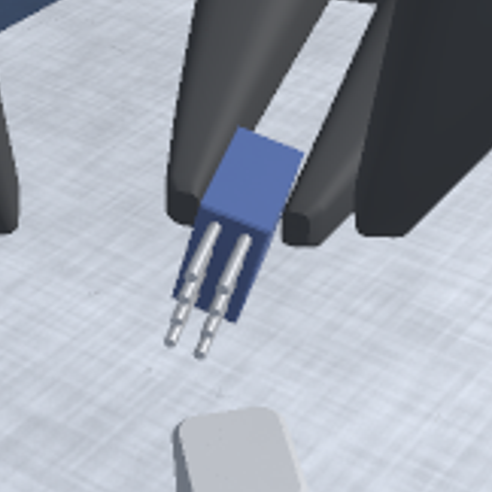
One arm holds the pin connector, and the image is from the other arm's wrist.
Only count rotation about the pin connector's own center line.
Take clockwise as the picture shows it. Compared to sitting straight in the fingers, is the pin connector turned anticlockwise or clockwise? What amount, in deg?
15 degrees clockwise

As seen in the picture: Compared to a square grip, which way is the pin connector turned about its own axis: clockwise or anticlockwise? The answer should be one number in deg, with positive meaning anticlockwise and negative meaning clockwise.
-15

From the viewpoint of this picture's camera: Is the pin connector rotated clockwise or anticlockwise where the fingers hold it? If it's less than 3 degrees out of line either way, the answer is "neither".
clockwise

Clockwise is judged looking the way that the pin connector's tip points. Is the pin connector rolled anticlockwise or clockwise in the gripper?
anticlockwise
